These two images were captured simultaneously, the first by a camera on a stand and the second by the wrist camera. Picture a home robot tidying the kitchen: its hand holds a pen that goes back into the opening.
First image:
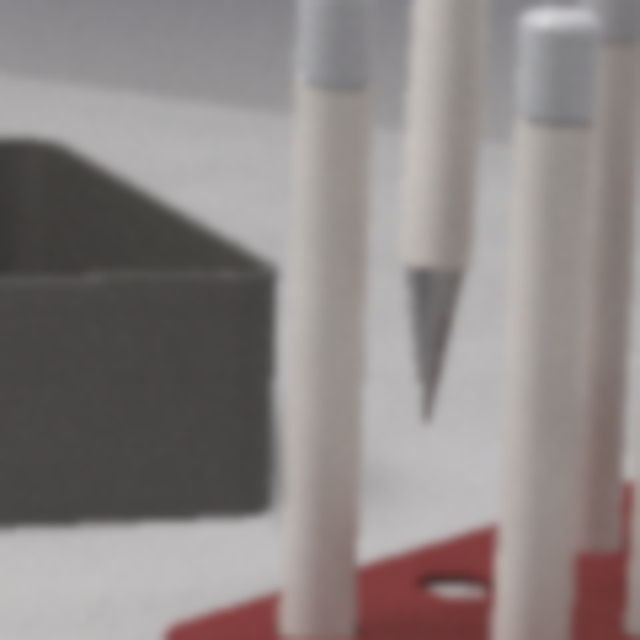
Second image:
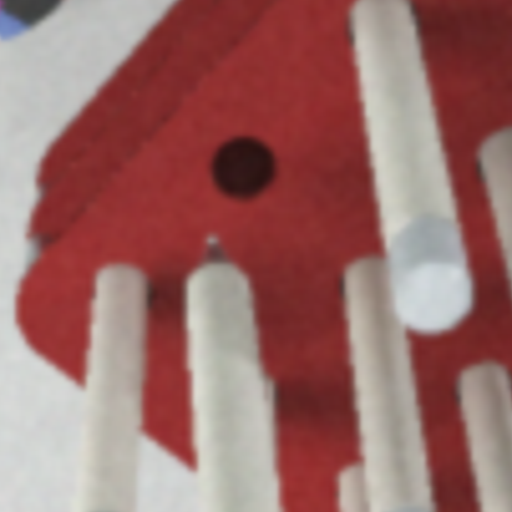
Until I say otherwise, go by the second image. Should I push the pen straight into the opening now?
Not yet. Swing the pen's rear end 2.6 degrees to the left and 6.3 degrees away from the viewer, pivoting on its leading end. Shift the pen 0.5 cm to the right and 0.1 cm toward the viewer. Then slide it straight in.
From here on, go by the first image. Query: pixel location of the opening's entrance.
[457, 583]
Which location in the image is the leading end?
[425, 424]
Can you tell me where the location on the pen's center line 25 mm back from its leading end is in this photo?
[438, 224]
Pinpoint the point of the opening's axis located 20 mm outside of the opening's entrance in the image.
[464, 430]
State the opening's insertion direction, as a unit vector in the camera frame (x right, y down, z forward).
[-0.07, 0.94, 0.34]
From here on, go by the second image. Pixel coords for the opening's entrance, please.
[243, 169]
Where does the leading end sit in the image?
[212, 238]
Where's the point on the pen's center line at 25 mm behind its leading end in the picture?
[219, 308]
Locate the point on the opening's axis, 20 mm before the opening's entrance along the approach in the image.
[245, 230]
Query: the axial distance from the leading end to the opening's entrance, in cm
2.1
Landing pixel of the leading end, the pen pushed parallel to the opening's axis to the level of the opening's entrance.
[212, 174]
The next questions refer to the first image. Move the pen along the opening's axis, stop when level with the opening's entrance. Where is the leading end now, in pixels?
[419, 585]
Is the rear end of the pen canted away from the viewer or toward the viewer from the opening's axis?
Away
